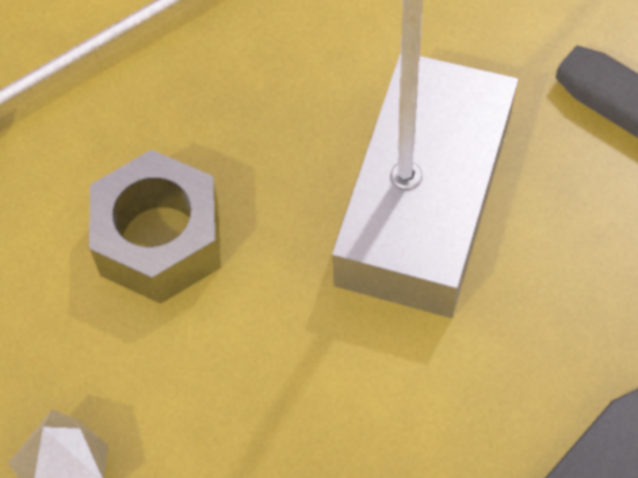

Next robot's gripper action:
Turn the gripped piece 7° clockwise, as seen from its rear end. Then guide it straight in.
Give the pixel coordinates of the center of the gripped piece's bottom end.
(405, 172)
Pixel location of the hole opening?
(406, 173)
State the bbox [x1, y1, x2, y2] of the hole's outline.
[397, 165, 415, 181]
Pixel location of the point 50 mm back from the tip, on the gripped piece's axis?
(411, 34)
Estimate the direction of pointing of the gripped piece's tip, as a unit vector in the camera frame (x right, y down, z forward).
[0.08, 0.45, 0.89]
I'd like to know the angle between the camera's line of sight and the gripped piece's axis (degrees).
28°
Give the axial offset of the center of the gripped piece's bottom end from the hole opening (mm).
1 mm
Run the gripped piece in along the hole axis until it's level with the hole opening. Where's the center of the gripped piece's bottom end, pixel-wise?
(404, 175)
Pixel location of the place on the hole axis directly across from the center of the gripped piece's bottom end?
(406, 170)
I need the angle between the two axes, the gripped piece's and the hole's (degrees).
2°
